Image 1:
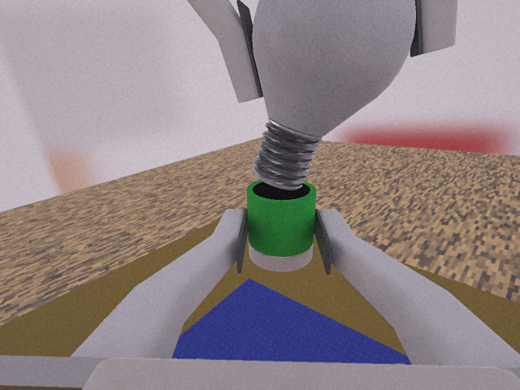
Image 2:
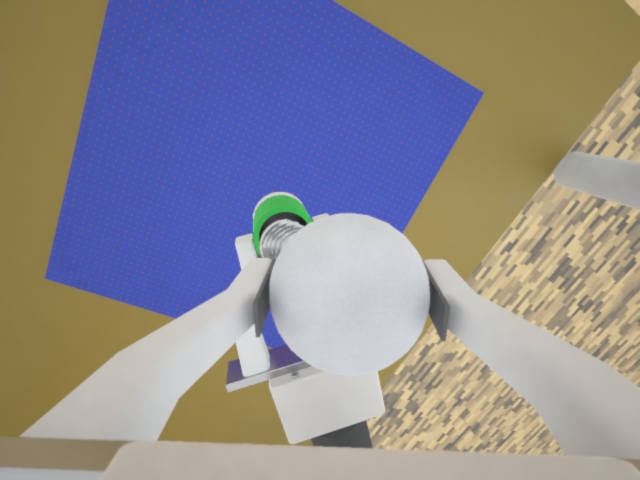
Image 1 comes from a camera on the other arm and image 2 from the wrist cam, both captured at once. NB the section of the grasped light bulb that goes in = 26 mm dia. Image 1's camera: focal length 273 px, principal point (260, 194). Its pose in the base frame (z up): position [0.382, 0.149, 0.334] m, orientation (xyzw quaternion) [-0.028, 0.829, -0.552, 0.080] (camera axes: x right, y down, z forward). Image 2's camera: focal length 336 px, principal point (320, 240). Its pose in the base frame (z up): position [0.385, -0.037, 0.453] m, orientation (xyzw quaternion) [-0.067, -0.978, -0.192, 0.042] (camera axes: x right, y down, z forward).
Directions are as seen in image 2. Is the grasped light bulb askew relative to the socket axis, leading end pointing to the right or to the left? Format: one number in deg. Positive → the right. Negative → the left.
-19
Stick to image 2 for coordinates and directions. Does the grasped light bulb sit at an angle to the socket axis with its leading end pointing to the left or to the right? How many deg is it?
19° left
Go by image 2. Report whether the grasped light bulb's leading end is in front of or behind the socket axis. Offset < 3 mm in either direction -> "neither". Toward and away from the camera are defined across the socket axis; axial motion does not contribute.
neither
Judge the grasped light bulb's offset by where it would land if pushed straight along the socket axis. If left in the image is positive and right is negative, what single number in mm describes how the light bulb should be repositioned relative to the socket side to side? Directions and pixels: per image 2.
-2 mm
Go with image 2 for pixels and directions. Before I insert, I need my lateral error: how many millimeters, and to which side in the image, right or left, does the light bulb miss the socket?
2 mm, left
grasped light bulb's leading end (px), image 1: (276, 177)
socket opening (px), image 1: (281, 188)
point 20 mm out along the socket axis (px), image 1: (281, 147)
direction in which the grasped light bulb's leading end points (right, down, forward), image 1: [-0.30, 0.85, 0.43]
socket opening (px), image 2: (285, 237)
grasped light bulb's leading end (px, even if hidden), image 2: (282, 242)
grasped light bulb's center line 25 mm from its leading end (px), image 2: (304, 259)
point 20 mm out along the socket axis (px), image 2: (289, 251)
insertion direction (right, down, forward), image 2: [-0.18, -0.34, 0.92]
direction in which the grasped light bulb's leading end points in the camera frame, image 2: [-0.50, -0.30, 0.81]
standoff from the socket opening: 6 mm
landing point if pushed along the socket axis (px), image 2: (281, 238)
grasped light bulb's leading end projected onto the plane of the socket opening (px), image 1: (276, 189)
